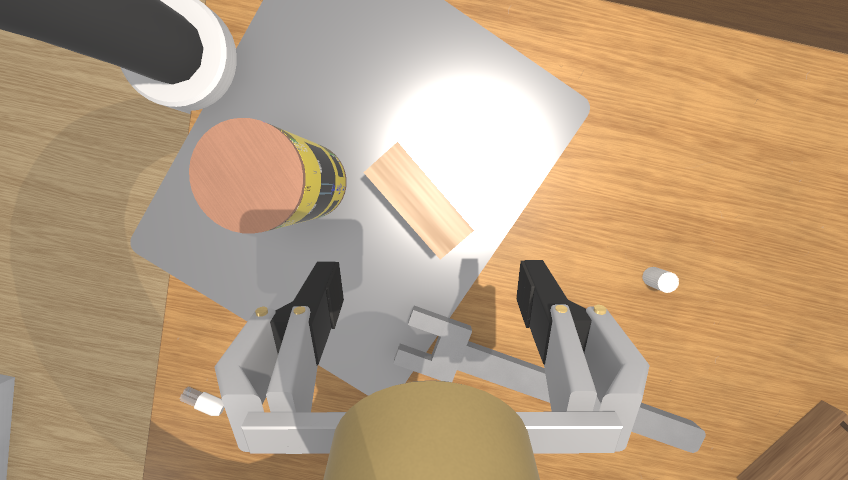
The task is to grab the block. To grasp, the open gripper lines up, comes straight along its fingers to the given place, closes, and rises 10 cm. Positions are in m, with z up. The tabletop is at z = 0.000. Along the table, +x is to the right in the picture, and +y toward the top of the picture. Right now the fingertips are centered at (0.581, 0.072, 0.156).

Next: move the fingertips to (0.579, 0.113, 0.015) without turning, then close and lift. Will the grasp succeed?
Yes
